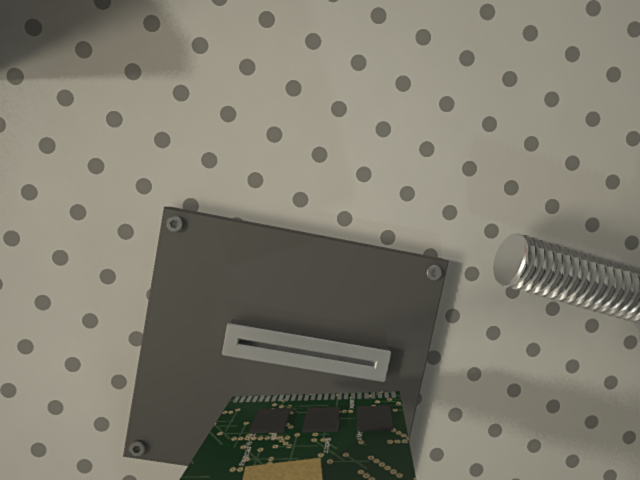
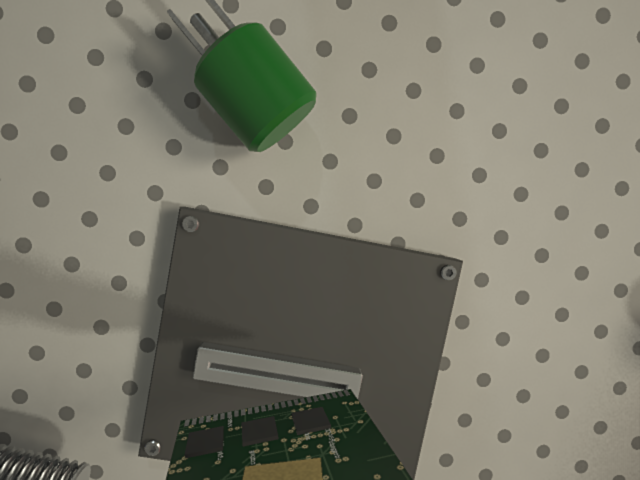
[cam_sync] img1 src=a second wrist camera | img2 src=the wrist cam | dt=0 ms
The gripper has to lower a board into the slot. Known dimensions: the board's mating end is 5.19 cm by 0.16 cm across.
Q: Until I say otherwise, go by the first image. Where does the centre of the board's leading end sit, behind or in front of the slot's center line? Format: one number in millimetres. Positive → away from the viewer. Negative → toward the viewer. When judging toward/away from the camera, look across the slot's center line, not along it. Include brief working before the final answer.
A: The first image: leading end at (314,395), slot at (307,353)
The second image: leading end at (269,406), slot at (278,377)
Let g be the gap along the axis, d the offset away from the first image's camera, and s the offset to the right in the first image
s ≈ 1.2 mm
In the first image it looks 12.7 mm out along the axis: 0.36 g + 0.93 d - 0.01 s = 12.7
In the second image it looks 8.6 mm out along the axis: 0.41 g - 0.9 d + 0.17 s = 8.6
Solving: g = 27.3 mm, d = 3.1 mm
Answer: 3.1
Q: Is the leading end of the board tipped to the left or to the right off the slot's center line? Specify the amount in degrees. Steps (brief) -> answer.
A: Leading end at (314,395)
20 mm back along its center line: (305,434)
If it were straight, that would be at (317,432)
The difference has a component of 12.5 px to the left
At about 3.88 px/mm, that's 12.5 / 3.88 = 3.2 mm
Its rear end leans asin(3.2 / 20) = 9° that way, so its leading end points to the right
Answer: right, 9°
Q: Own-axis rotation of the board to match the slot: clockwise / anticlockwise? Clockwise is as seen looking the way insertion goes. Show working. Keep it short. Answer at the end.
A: Across its leading end, its midline runs from (234,398) to (397,393)
Matched to the slot, that would run from (235,377) to (395,415)
So it's rolled about 16° anticlockwise
Answer: clockwise
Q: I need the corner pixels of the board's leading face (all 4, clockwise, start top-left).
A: (234,395), (397,390), (397,395), (235,400)
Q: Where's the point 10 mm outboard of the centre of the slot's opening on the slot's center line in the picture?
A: (308,364)
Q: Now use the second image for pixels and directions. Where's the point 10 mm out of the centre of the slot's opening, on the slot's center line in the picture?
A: (277,389)
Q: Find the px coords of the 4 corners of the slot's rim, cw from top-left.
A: (210,363), (346,385), (345,390), (209,368)
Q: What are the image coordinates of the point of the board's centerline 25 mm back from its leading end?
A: (278,453)
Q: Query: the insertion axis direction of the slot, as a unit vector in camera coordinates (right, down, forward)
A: [-0.05, -0.09, 0.99]
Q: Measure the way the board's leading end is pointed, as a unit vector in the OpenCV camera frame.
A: [-0.21, -0.06, 0.98]
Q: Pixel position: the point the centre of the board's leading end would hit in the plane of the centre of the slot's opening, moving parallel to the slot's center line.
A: (274,369)
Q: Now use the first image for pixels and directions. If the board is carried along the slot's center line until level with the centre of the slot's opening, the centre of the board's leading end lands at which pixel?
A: (311,361)
